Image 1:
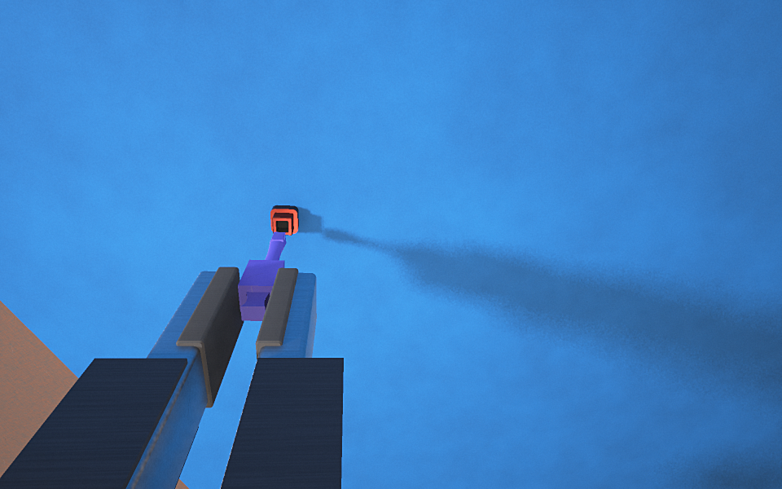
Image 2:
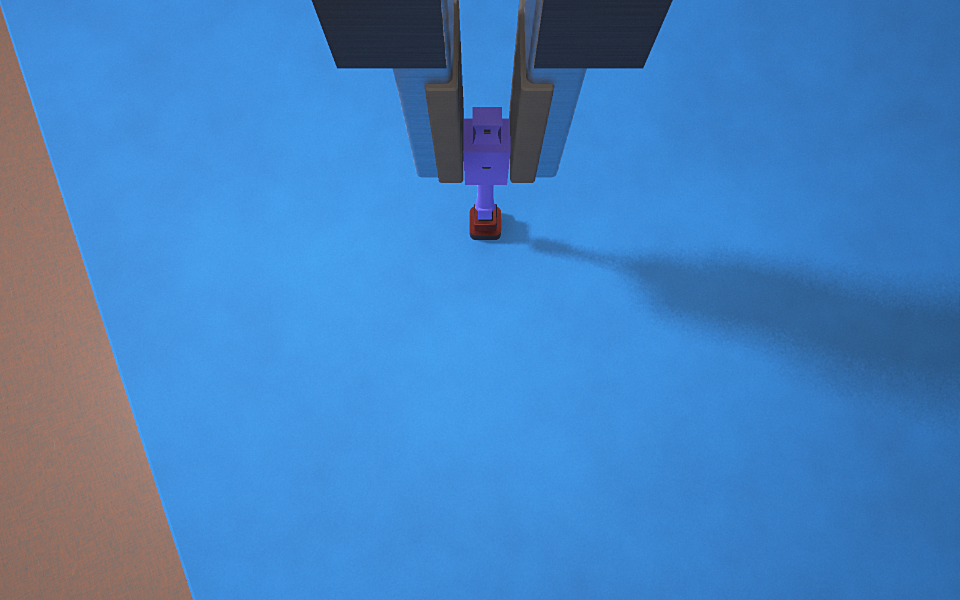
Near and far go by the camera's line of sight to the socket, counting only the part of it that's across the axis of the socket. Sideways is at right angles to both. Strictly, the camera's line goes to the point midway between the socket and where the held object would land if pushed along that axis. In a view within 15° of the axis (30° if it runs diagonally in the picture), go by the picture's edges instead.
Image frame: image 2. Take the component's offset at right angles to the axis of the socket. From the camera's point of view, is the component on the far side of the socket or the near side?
The near side
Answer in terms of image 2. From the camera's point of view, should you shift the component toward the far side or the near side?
The far side
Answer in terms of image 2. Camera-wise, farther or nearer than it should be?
Nearer
